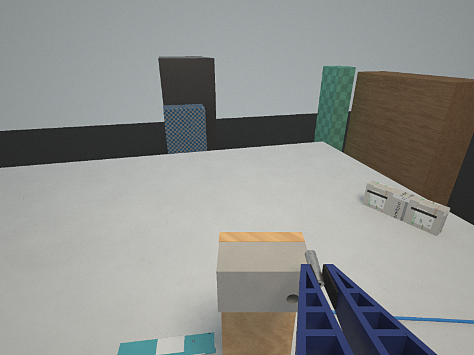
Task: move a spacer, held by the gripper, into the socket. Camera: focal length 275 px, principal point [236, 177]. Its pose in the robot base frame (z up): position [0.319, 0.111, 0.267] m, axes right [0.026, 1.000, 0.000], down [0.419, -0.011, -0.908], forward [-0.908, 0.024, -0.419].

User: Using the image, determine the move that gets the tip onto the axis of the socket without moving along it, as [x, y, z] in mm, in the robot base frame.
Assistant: [-0.1, -4.5, -44.2]

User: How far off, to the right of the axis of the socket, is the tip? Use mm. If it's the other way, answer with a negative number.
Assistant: 17.3

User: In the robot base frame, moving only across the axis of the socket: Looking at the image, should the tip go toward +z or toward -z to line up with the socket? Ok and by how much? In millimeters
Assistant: -z, 44.2 mm

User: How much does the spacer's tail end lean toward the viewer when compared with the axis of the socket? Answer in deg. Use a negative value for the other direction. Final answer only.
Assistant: -9

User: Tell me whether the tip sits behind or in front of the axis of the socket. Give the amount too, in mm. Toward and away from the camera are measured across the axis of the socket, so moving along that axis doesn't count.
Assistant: in front, 40.9 mm

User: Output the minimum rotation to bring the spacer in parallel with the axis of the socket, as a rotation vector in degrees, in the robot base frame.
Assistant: [0, -10, 0]

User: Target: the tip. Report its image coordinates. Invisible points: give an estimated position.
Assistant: [310, 253]

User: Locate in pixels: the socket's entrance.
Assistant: [292, 298]

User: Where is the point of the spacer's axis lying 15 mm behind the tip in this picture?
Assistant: [316, 276]

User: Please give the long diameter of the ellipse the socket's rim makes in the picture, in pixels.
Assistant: 13 px

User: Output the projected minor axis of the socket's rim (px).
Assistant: 9 px

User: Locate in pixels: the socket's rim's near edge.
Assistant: [291, 294]

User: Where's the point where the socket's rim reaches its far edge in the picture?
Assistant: [294, 303]

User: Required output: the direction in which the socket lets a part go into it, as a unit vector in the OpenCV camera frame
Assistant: [0.00, -0.42, 0.91]

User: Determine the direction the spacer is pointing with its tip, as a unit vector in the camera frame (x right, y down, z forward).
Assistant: [0.00, -0.57, 0.82]

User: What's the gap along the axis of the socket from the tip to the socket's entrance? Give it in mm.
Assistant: 7.9 mm

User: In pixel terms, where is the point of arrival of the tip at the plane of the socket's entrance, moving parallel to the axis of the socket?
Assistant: [306, 244]

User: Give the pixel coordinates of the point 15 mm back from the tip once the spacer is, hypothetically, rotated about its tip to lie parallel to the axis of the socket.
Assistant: [317, 273]
